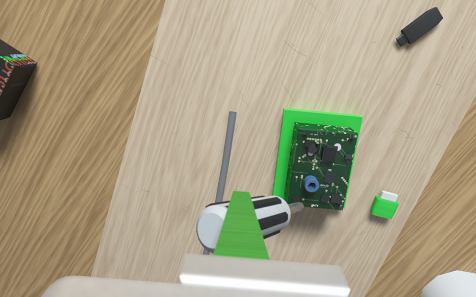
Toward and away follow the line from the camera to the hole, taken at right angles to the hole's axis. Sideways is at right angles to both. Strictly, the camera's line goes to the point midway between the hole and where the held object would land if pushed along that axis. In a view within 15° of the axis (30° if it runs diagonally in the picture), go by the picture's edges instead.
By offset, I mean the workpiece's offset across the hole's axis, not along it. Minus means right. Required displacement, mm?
-14.4 mm
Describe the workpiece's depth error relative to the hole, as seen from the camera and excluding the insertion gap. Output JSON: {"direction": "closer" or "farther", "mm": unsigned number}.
{"direction": "closer", "mm": 6.7}
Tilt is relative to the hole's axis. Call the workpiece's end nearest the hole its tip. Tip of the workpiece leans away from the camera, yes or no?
Yes
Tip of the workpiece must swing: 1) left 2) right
1
